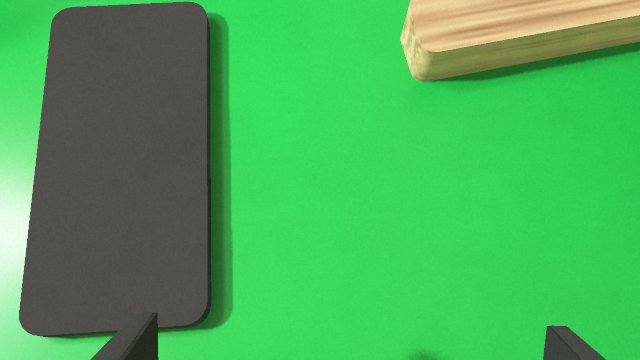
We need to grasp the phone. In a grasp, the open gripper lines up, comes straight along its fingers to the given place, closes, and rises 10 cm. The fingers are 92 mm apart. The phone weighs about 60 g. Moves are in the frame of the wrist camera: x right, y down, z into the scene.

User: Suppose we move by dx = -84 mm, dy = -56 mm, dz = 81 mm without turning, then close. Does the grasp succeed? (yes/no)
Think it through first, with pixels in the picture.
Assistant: Open fingertips: (1, 142) and (239, 150)
Their height above the table: 12 mm
Way in: clear.
The fingers overlap it by 2 mm from their tips.
Width at the pads: 66 mm
Once gripped, the pads press on it about 10° from head-on.
Weight: about 60 g
Center of mass: (125, 153)
The pads can hold that.
Answer: yes
